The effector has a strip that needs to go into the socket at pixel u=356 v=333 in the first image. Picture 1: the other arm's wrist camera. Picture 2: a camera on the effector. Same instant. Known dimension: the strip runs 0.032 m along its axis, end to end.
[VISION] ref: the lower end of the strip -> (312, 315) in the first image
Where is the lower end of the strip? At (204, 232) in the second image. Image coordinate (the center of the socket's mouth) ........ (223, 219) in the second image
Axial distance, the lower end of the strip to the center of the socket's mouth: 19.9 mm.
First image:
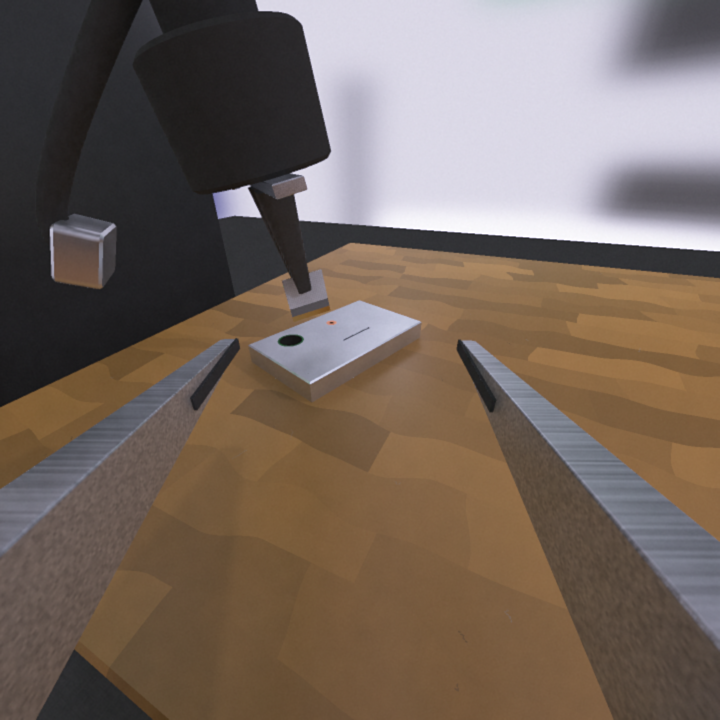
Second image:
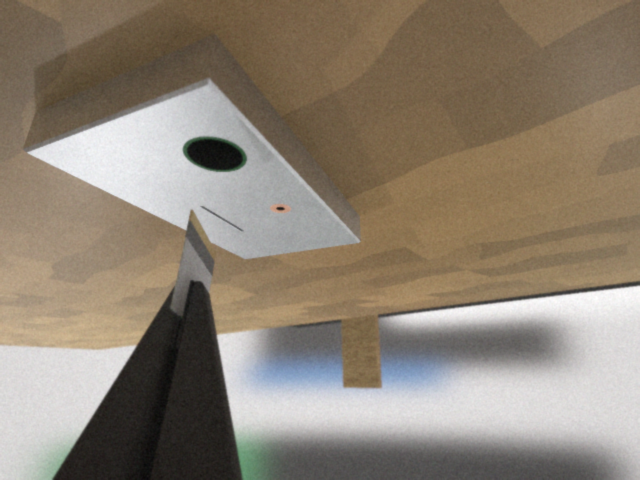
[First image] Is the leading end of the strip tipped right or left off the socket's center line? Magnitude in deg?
right, 8 degrees
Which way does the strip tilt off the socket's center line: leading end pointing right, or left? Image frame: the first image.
right
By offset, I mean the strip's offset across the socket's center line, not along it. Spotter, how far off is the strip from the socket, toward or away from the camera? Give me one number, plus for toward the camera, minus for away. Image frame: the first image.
+6.8 mm
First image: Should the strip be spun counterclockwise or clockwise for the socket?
Counterclockwise
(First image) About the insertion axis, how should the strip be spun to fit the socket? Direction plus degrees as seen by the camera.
CCW 23°
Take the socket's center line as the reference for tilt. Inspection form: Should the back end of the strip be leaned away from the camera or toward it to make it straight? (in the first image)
The back end should be leaned 3° away from the camera.
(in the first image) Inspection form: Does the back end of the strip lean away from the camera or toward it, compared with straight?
The back end leans 3° toward the camera.
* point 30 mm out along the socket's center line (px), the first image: (355, 297)
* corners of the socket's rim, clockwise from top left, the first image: (342, 339), (368, 327), (369, 327), (343, 340)
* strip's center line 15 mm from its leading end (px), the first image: (307, 297)
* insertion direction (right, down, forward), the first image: [0.01, 0.85, 0.53]
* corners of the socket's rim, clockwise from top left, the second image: (199, 206), (202, 206), (243, 230), (240, 231)
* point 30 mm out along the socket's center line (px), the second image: (216, 284)
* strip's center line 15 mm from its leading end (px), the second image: (197, 272)
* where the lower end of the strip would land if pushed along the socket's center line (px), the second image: (210, 182)
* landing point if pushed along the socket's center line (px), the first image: (314, 339)
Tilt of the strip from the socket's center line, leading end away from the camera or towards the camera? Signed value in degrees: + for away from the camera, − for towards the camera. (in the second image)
8
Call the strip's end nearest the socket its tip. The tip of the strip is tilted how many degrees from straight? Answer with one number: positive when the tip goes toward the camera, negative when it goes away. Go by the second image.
-8°
